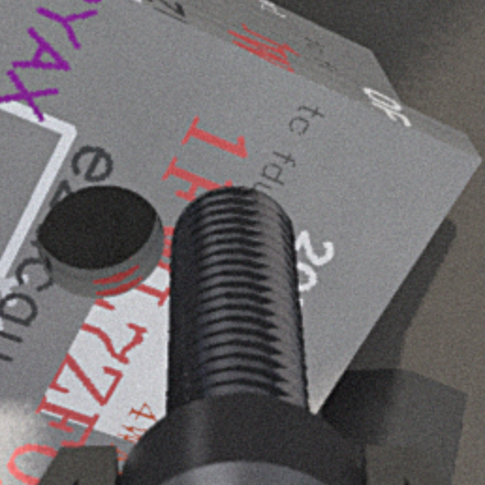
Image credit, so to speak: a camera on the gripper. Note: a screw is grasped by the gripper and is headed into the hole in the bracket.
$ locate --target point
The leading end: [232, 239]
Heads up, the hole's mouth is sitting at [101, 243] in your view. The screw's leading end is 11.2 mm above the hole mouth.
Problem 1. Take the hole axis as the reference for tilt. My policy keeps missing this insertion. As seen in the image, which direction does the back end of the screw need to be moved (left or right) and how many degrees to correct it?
Right, 9 degrees
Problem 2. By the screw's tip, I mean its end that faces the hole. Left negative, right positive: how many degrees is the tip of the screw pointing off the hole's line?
9°
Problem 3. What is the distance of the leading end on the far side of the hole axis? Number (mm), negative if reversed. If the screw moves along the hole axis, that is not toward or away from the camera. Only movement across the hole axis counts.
-3.4
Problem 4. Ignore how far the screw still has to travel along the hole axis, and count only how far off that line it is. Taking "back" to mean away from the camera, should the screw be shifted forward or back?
back
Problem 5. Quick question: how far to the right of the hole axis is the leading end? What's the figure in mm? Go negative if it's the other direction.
10.5
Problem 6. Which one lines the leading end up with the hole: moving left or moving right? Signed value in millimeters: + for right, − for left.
-10.5
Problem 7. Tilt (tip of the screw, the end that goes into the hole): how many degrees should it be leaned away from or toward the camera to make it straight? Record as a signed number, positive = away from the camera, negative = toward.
-4°
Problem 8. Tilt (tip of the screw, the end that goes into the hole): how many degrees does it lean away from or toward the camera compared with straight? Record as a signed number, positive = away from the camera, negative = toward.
4°
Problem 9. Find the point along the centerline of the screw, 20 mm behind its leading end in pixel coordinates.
[236, 375]
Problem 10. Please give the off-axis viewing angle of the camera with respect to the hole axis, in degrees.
30
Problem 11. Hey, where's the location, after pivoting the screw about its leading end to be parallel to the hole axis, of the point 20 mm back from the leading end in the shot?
[282, 380]
